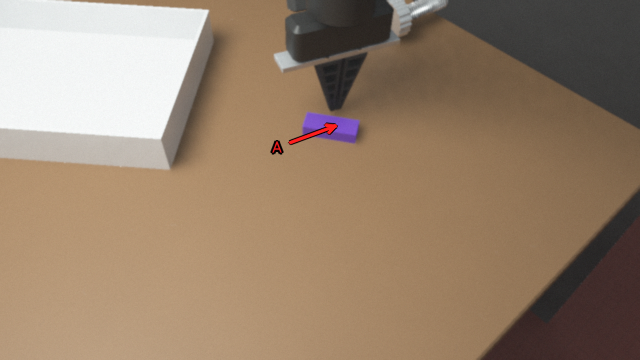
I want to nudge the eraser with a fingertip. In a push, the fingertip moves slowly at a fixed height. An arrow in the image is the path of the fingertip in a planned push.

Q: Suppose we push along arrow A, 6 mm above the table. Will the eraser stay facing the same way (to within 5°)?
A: No
